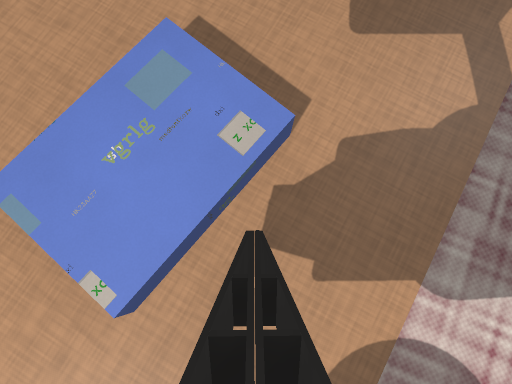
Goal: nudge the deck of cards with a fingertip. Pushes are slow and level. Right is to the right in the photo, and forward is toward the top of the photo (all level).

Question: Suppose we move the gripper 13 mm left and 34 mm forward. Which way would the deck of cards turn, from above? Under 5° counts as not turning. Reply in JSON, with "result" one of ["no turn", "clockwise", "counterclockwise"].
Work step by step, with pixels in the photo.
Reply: The push goes from (254, 246) to (220, 158).
In the photo, it goes mostly up.
The center of mass is at (150, 159). Projected to the push's height, it's at (147, 156).
The push's line passes right of the center of mass.
Pushing up, right of the center of mass, turns it counterclockwise.
Answer: {"result": "counterclockwise"}

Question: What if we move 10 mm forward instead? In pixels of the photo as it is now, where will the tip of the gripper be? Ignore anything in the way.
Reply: (254, 219)
